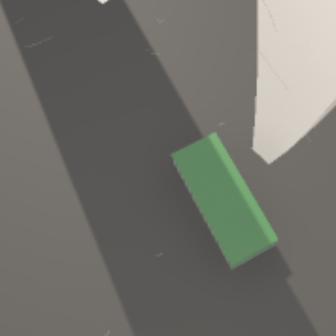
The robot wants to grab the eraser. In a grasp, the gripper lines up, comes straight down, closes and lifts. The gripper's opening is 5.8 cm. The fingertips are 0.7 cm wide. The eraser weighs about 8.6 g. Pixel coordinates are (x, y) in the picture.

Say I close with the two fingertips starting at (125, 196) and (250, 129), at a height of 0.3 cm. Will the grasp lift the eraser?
Yes.
